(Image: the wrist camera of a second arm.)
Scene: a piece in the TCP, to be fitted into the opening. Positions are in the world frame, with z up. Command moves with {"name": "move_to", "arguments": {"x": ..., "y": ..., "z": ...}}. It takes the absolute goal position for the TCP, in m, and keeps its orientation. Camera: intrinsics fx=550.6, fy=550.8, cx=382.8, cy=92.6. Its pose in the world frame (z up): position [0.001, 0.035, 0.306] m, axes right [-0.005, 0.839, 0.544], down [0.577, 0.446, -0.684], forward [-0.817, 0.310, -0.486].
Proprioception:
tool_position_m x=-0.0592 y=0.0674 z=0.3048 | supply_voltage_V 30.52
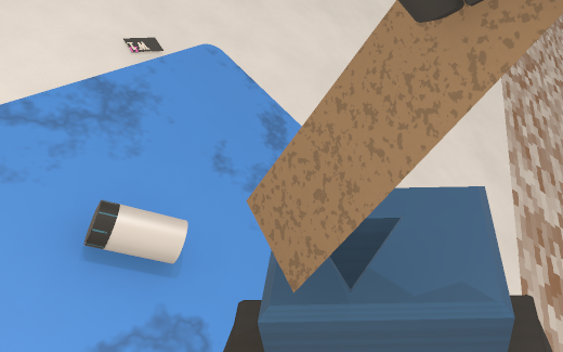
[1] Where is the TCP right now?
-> x=-0.0592 y=0.0674 z=0.3048
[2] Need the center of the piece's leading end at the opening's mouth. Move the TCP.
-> {"name": "move_to", "arguments": {"x": -0.0657, "y": 0.0793, "z": 0.3033}}
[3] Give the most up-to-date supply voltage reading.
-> 30.52 V
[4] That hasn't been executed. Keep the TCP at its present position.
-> {"name": "move_to", "arguments": {"x": -0.0592, "y": 0.0674, "z": 0.3048}}
